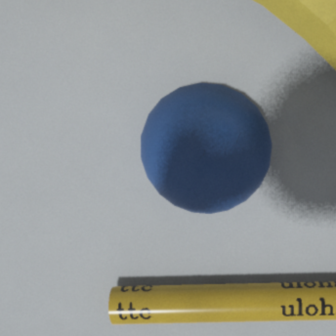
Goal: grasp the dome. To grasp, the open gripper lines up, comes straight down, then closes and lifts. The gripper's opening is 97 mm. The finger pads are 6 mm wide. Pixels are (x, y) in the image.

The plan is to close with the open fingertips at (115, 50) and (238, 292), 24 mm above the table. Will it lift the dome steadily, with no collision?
No.
